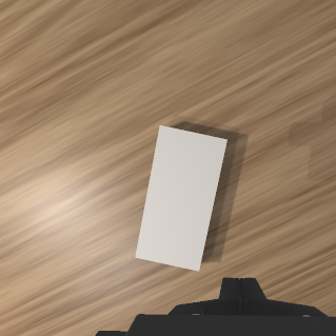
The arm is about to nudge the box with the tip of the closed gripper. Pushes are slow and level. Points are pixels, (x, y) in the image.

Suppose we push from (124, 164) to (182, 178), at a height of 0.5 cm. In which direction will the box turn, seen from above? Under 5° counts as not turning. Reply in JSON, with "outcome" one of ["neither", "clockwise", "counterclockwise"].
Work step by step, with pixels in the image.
In the image, it goes mostly right.
The center of mass is at (181, 198).
The push's line passes above the center of mass.
Pushing right, above the center of mass, turns it clockwise.
Answer: {"outcome": "clockwise"}
